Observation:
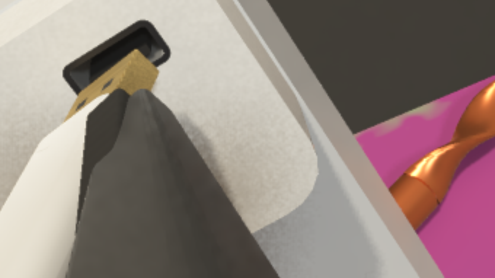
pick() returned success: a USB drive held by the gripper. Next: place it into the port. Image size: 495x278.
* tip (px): (118, 82)
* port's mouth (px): (116, 63)
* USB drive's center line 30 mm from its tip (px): (42, 232)
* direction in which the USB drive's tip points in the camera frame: [0.26, -0.58, 0.77]
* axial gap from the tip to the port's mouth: 4.9 mm
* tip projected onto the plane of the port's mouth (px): (119, 66)
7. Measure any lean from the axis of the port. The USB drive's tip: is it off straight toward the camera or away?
Toward, by 9.5°.
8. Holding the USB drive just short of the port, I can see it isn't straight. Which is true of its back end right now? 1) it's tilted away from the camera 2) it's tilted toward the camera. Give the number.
1
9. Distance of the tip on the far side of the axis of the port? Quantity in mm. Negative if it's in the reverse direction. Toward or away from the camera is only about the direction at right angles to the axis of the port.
0.5
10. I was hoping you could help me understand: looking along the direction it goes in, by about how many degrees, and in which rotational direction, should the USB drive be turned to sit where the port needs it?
11.7° clockwise
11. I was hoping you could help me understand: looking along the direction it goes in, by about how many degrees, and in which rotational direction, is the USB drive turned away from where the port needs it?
11.7° counterclockwise
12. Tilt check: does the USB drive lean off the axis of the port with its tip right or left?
right
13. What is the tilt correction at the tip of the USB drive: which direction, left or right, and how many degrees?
Left, 15.0°
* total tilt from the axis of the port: 17.7°
